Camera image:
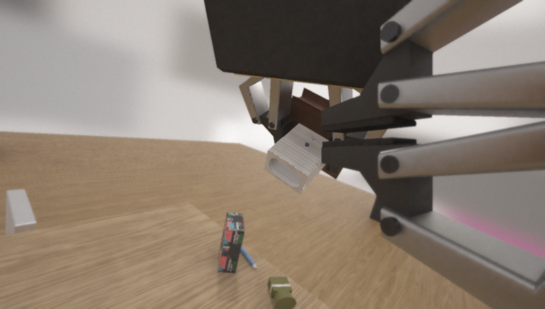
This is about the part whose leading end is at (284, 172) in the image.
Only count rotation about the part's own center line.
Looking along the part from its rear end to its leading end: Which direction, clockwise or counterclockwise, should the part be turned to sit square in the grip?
Clockwise

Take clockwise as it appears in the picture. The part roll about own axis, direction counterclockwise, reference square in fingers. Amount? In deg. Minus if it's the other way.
-18
